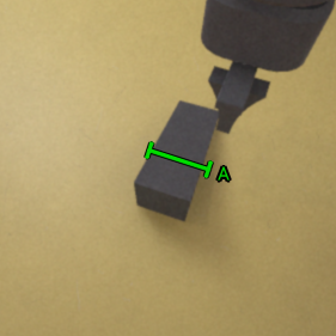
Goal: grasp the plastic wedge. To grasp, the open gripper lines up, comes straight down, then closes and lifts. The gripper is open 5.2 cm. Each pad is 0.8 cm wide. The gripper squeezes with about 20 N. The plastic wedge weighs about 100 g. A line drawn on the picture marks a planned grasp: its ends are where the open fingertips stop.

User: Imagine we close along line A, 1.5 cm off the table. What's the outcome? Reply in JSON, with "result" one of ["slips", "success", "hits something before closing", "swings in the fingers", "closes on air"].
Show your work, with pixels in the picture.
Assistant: Open fingertips: (149, 150) and (208, 169)
Way in: clear.
The fingers overlap it by 1.5 cm from their tips.
Width at the pads: 4.1 cm
Once gripped, the pads press on it head-on.
Weight: about 100 g
Center of mass: (177, 162), 0.3 cm horizontally from the middle of where it's gripped
The pads can hold that.
Answer: {"result": "success"}
